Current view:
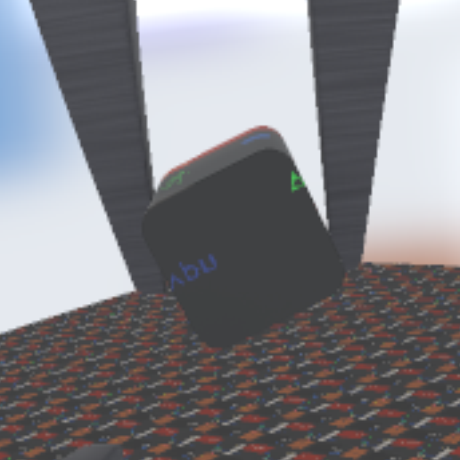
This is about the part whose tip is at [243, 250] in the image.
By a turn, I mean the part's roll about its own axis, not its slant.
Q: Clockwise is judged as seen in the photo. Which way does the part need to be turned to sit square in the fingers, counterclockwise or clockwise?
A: clockwise

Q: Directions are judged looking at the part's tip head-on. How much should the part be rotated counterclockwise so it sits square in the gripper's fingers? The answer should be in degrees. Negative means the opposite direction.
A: -20

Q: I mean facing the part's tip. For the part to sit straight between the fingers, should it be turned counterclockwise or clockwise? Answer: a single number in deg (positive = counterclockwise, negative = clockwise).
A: -20

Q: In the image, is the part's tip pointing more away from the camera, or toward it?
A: toward
